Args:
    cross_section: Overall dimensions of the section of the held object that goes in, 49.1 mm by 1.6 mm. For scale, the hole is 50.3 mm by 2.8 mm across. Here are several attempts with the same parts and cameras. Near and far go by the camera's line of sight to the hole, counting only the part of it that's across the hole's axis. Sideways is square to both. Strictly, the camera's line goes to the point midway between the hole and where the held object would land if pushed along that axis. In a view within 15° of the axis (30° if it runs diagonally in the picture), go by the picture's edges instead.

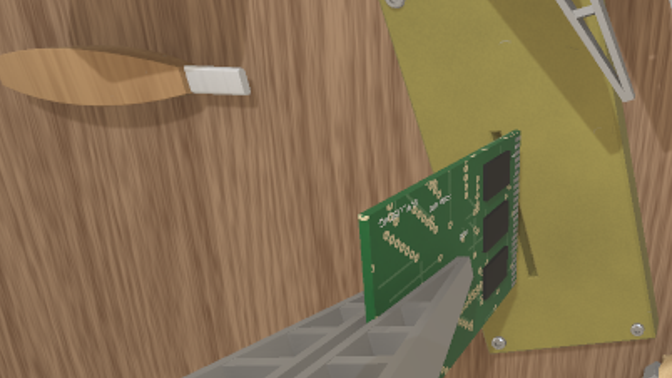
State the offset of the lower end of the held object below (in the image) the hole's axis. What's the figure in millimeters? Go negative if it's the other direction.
-4.4

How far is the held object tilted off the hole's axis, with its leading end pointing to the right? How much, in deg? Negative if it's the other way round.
0

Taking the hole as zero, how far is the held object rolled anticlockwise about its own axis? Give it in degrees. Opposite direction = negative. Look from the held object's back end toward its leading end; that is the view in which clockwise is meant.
-15

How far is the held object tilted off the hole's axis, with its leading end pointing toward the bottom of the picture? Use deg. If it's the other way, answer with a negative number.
1
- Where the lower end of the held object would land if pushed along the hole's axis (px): [529, 196]
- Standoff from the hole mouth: 11.9 mm

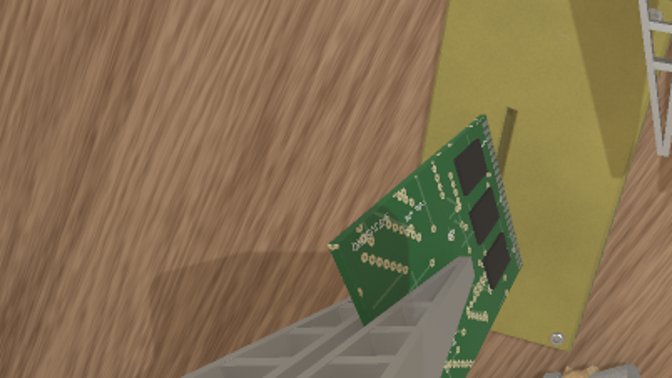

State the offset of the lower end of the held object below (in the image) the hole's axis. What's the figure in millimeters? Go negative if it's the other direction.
-0.6

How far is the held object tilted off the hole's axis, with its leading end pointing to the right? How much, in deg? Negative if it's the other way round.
-3

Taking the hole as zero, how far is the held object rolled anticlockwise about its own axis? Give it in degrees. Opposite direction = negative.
22

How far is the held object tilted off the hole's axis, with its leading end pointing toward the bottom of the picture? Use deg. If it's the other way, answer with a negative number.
-6
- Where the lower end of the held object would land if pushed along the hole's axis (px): [516, 182]
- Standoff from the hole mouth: 10.6 mm

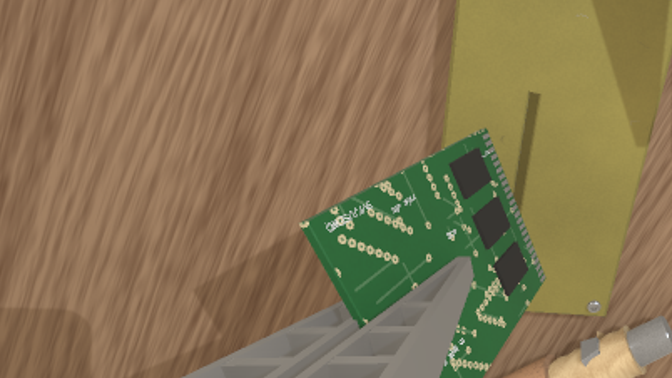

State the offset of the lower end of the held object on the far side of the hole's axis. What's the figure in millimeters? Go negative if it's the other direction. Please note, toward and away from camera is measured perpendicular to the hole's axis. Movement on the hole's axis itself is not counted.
6.0

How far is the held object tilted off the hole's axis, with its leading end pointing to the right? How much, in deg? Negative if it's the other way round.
16

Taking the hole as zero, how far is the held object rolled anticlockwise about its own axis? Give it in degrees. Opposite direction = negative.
29

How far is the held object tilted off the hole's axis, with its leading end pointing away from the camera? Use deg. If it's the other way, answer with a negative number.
0
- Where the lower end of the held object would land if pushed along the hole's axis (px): [519, 187]
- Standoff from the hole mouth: 14.2 mm

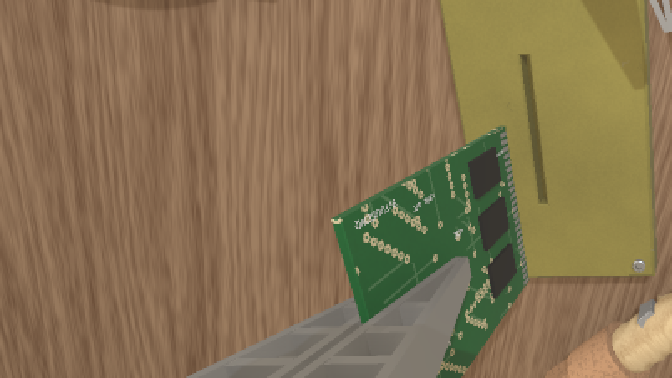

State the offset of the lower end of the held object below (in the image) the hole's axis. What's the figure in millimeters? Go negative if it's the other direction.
16.0

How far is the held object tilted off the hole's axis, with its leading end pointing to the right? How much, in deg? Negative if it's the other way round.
1

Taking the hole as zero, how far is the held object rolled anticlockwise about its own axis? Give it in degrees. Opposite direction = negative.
1

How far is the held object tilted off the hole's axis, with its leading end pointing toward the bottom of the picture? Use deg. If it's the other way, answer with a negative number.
2
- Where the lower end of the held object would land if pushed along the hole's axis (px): [539, 179]
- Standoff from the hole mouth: 23.5 mm
